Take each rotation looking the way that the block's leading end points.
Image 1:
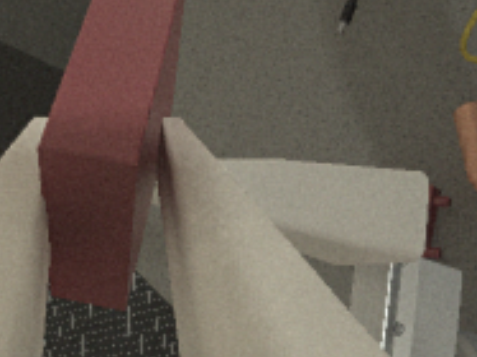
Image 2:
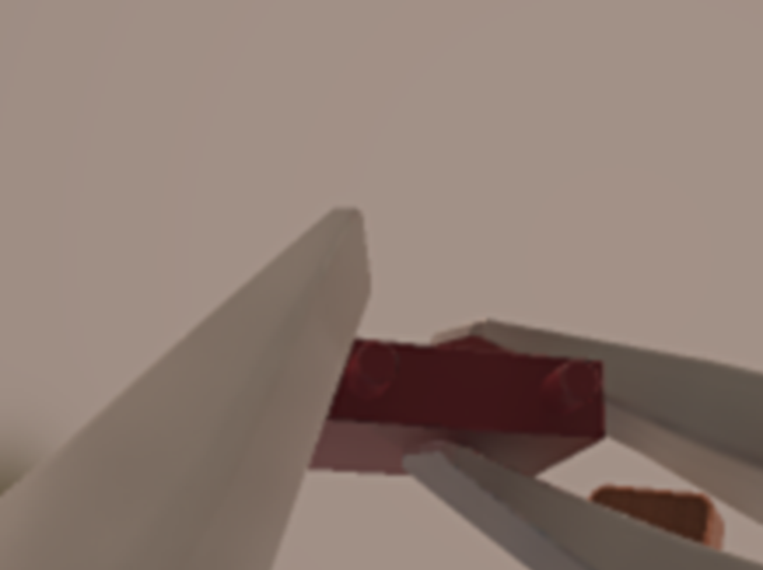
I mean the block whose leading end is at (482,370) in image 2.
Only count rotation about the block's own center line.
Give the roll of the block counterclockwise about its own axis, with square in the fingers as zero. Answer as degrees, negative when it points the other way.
-13
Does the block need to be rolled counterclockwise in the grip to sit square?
yes
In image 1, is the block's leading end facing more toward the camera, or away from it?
away
